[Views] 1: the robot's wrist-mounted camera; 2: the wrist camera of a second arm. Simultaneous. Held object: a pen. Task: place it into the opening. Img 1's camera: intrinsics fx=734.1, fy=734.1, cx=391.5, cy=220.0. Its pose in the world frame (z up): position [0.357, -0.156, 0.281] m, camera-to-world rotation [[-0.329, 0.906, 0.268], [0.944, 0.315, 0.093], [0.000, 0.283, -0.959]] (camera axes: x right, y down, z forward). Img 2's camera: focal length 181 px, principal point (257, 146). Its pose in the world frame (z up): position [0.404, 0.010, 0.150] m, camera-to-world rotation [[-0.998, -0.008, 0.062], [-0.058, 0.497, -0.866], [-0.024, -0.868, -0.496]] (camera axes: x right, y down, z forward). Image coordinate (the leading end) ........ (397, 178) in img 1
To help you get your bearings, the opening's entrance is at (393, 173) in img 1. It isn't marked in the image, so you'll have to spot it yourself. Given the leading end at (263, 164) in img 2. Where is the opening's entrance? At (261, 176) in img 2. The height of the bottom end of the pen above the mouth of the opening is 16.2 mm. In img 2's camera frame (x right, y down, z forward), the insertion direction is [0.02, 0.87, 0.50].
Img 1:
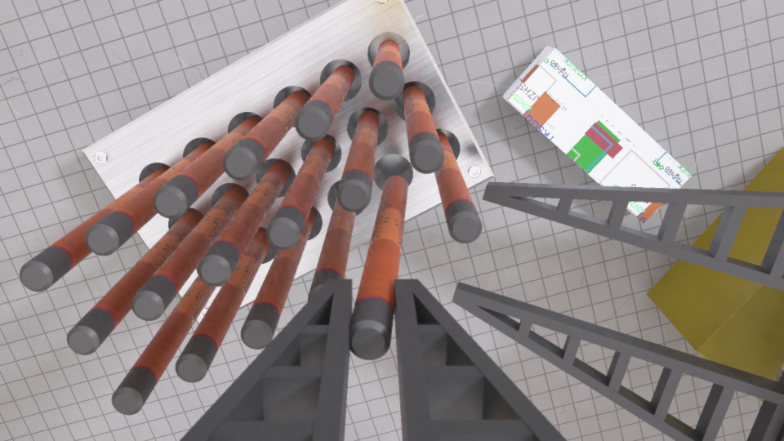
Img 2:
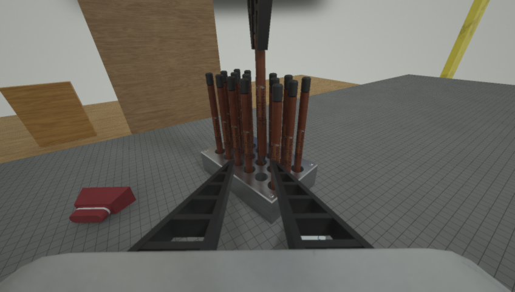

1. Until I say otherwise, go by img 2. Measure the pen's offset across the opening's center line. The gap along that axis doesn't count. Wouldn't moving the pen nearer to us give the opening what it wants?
No

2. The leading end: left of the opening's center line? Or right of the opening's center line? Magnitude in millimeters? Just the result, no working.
2 mm right

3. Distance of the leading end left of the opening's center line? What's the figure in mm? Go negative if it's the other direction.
-2

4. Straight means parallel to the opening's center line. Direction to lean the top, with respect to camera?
Toward the camera.

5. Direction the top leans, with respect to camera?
Away from the camera.

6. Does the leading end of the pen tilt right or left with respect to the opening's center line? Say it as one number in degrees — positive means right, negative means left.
1
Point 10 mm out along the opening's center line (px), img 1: (393, 180)
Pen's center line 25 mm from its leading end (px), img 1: (394, 198)
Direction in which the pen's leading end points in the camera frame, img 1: [0.05, -0.29, 0.96]
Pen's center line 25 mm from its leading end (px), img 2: (262, 141)
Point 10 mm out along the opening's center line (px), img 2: (261, 168)
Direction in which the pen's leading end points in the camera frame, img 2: [0.04, 0.89, 0.46]
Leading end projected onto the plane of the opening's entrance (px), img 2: (263, 177)
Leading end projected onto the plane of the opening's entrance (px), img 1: (397, 168)

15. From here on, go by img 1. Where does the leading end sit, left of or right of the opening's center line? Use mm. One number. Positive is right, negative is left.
1
